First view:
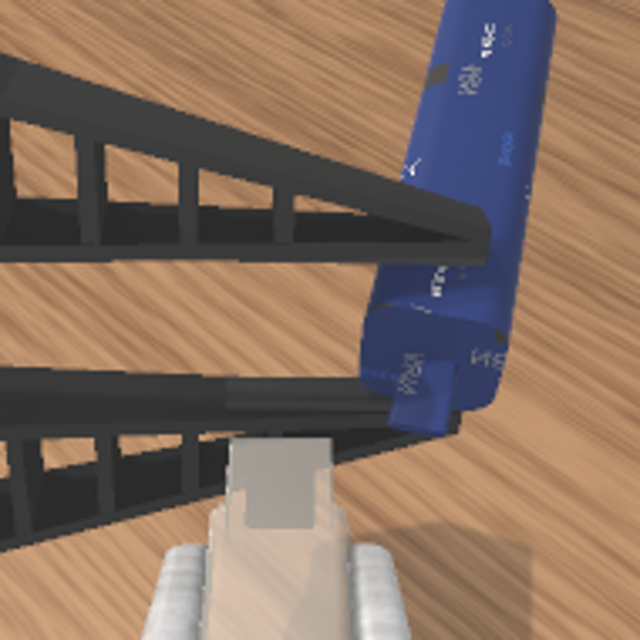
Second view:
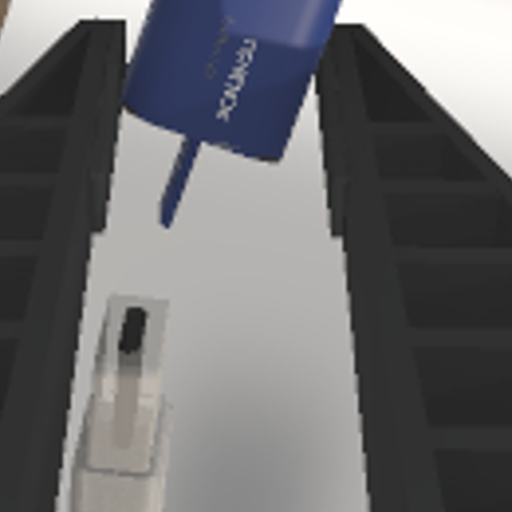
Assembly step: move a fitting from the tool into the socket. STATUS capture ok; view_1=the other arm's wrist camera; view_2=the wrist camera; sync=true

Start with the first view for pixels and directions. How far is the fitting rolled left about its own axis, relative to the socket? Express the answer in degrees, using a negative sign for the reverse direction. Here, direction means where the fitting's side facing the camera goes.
-3
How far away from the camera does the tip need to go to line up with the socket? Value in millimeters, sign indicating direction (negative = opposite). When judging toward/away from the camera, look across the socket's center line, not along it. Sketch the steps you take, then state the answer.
The first view: tip at x=416, y=430, socket at x=281, y=457
The second view: tip at x=164, y=216, socket at x=133, y=329
Let g be the gap along the axis, d the offset away from the first view's camera, and s the offset to the right in the first view
s ≈ 17.3 mm
In the first view it looks 3.8 mm out along the axis: 0.65 g - 0.76 d + 0.07 s = 3.8
In the second view it looks 12.7 mm out along the axis: 0.83 g + 0.07 d + 0.55 s = 12.7
Solving: g = 3.8 mm, d = -0.1 mm
Final answer: +0.1
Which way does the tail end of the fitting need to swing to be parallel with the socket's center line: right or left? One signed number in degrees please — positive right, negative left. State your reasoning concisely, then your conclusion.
Tip at x=416, y=430
50 mm back along its center line: x=467, y=175
If it were straight, that would be at x=392, y=235
The difference has a component of 73.5 px right
At about 6.35 px/mm, that's 73.5 / 6.35 = 11.6 mm
Its tail end leans asin(11.6 / 50) = 13° that way, so its tip points left
Final answer: -13
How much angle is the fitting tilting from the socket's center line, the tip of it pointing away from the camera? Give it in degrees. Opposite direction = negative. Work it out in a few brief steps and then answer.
Tip at x=416, y=430
50 mm back along its center line: x=467, y=175
If it were straight, that would be at x=392, y=235
The difference has a component of 63.7 px closer to the camera
At about 5.7 px/mm, that's 63.7 / 5.7 = 11.2 mm
Its tail end leans asin(11.2 / 50) = 13° that way, so its tip points farther from the camera
Final answer: +13
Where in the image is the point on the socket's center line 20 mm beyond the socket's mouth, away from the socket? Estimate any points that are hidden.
x=283, y=364
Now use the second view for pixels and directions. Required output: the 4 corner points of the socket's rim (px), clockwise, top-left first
x=127, y=306, x=147, y=309, x=138, y=353, x=117, y=351
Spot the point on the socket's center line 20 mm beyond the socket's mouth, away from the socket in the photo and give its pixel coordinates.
x=147, y=156
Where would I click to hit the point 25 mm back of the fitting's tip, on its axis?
x=240, y=9
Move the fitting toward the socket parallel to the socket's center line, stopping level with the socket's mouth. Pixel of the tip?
x=161, y=246
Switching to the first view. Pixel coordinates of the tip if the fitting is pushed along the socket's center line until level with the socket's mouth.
x=419, y=449
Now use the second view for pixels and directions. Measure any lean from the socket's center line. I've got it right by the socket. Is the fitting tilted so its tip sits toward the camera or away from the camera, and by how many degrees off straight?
Tip toward the camera, 12°
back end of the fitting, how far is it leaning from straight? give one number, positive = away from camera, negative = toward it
+12°
